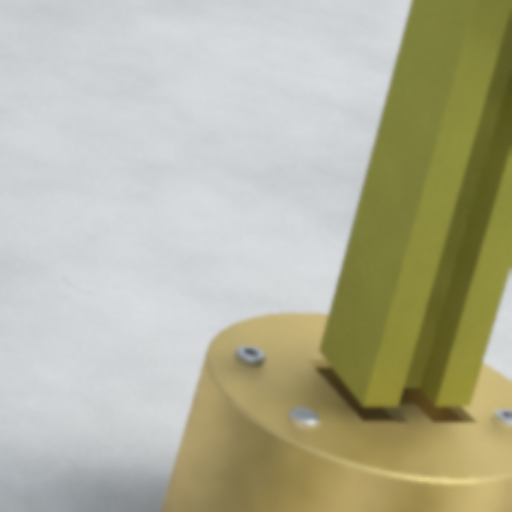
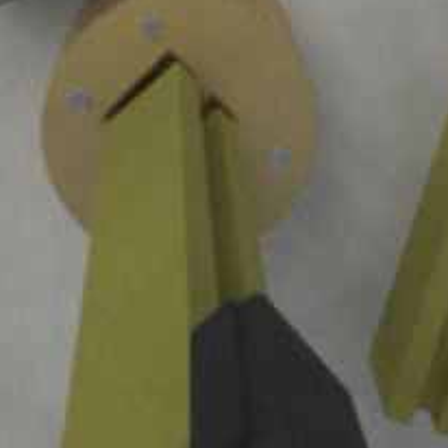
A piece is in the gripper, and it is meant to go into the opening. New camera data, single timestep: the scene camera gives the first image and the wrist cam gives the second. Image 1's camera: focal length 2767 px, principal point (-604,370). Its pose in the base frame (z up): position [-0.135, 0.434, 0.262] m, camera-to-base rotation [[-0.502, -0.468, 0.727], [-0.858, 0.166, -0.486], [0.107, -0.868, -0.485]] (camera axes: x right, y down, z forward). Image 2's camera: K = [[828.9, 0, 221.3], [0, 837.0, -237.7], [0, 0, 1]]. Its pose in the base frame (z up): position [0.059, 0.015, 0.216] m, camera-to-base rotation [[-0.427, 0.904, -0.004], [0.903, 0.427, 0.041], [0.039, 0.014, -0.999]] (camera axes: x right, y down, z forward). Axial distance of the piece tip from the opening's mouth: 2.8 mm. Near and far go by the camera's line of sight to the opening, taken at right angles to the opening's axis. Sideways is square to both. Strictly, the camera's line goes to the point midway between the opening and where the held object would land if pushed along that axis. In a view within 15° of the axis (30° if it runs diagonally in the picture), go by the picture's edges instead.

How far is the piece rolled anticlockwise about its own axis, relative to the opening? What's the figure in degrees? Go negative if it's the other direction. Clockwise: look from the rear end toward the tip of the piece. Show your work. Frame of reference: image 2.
Across its tip, its midline runs from (137,157) to (207,95)
Matched to the opening, that would run from (139,159) to (206,93)
So it's rolled about 3° clockwise
Final answer: -3
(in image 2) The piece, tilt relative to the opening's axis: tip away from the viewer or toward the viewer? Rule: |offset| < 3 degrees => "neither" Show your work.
Tip at (172,126)
50 mm back along its center line: (176,285)
If it were straight, that would be at (165,276)
The difference has a component of 9.1 px away from the viewer
At about 6.63 px/mm, that's 9.1 / 6.63 = 1.4 mm
Its rear end leans asin(1.4 / 50) = 2° that way, so its tip points toward the viewer
Final answer: neither
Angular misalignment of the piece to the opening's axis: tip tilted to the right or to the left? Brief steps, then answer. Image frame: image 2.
Tip at (172,126)
50 mm back along its center line: (176,285)
If it were straight, that would be at (165,276)
The difference has a component of 11.3 px to the right
At about 6.62 px/mm, that's 11.3 / 6.62 = 1.7 mm
Its rear end leans asin(1.7 / 50) = 2° that way, so its tip points to the left
Final answer: left
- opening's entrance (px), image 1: (391,390)
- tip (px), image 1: (393,378)
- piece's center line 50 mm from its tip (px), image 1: (465,121)
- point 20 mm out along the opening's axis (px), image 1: (423,291)
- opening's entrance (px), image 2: (169,119)
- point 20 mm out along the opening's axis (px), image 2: (166,166)
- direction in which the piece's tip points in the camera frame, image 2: [-0.07, -0.04, 1.00]
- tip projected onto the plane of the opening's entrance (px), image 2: (172,120)
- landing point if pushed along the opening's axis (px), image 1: (388,392)
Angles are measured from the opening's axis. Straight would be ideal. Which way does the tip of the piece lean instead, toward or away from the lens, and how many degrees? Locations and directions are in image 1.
Away from the lens, 2°
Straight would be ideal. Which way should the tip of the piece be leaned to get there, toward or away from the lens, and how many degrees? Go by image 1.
Toward the lens, 2°
